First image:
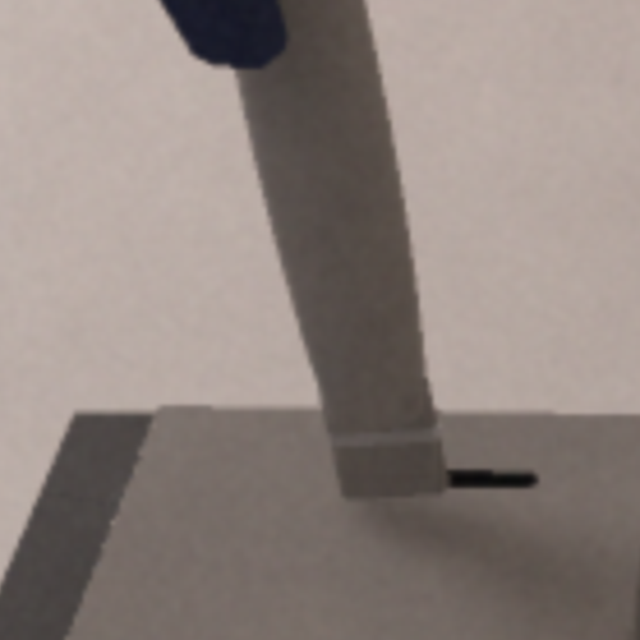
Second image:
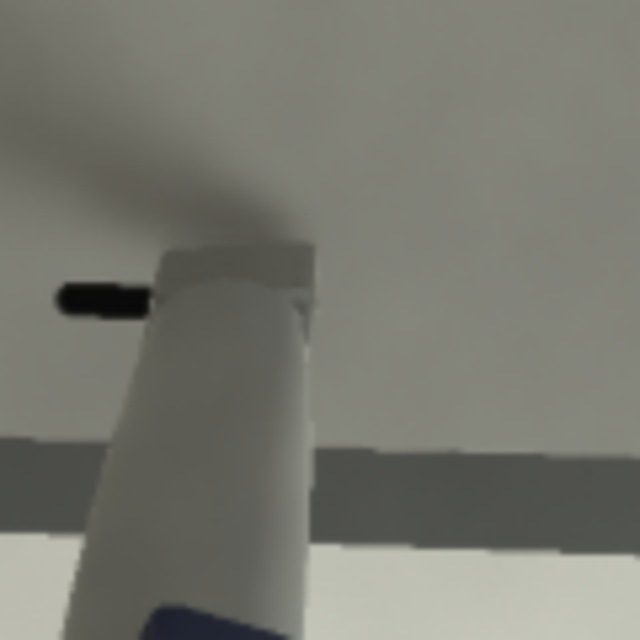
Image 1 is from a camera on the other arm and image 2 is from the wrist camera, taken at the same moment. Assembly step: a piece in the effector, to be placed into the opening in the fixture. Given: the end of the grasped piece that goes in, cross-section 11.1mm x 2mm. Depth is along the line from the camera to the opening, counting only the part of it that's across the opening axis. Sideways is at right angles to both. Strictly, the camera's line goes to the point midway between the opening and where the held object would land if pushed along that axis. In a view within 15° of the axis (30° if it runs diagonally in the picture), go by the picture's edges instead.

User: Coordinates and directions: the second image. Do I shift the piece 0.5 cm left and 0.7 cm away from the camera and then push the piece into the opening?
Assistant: No. Swing the piece's back end 6 degrees left and 3 degrees toward the camera, pivoting on its tip. Roll it 2 degrees clockwise, as seen from its back end. Then make that move, and push it straight in.
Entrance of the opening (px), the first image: [481, 479]
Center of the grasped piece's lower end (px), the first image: [395, 491]
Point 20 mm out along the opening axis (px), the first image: [461, 321]
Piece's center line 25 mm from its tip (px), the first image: [350, 278]
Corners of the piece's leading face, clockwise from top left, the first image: [347, 489], [447, 483], [444, 494], [343, 500]
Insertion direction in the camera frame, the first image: [0.06, 0.82, 0.57]
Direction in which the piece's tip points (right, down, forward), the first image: [0.12, 0.86, 0.49]
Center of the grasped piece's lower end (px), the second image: [239, 256]
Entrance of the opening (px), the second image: [137, 302]
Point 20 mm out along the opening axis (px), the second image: [77, 440]
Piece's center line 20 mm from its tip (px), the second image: [215, 418]
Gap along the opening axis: 0.2 cm
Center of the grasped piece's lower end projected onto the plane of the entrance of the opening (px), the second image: [244, 244]
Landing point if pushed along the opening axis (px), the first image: [397, 506]

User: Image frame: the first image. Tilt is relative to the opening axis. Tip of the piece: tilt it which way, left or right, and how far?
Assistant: 3° to the left

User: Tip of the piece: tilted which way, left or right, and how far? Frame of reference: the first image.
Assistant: 3° to the right

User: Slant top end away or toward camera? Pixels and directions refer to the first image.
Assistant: toward

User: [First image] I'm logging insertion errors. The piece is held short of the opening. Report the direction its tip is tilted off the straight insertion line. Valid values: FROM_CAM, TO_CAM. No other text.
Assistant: TO_CAM
